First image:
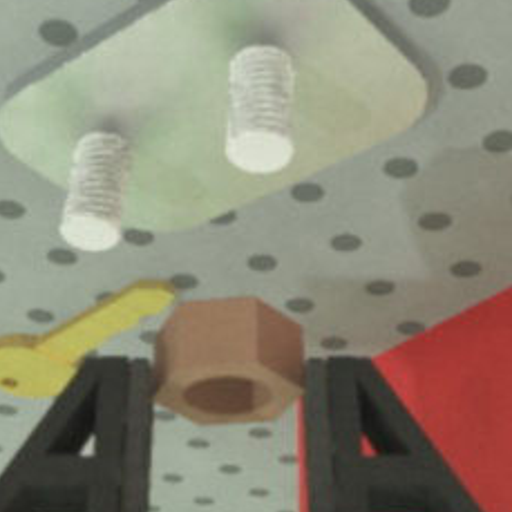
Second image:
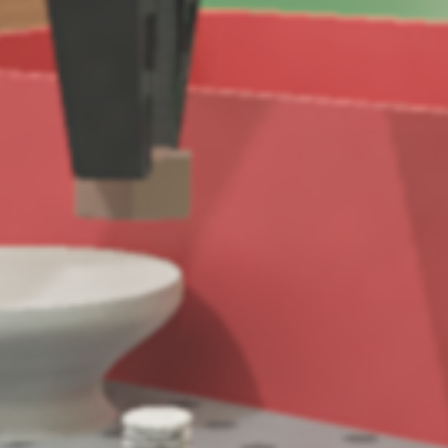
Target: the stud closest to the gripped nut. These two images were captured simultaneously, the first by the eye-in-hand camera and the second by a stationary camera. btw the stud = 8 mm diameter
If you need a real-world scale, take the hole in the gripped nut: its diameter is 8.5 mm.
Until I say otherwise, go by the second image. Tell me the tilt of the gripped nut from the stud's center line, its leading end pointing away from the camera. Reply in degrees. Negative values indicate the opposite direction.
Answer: -2.4
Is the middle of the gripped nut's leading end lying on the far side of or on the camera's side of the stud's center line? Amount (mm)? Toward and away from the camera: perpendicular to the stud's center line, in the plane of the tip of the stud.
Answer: camera's side, 2 mm
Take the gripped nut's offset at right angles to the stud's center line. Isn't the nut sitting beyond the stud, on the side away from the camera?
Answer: No
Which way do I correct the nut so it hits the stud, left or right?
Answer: right
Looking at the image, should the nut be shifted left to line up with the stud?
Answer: No
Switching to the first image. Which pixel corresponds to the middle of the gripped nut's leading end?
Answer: (227, 328)
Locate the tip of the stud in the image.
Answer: (259, 153)
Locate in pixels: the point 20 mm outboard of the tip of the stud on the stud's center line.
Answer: (255, 308)
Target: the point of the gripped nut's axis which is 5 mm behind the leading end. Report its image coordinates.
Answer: (227, 377)
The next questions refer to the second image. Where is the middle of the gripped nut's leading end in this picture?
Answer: (132, 214)
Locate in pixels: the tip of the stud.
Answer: (157, 415)
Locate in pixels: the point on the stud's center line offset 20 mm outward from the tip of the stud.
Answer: (156, 242)
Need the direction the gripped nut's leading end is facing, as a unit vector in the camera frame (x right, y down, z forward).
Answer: [0.01, 0.98, 0.22]
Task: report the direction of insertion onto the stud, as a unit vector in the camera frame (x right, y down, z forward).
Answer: [0.04, 0.97, 0.26]
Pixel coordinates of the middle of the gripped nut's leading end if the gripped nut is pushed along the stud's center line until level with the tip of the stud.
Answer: (134, 420)
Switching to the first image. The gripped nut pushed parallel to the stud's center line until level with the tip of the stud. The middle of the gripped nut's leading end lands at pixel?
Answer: (236, 140)
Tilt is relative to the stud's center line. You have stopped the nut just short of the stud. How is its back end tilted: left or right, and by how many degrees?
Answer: Right, 2.6°
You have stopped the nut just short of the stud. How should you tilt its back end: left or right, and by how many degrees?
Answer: Left, 2.6°
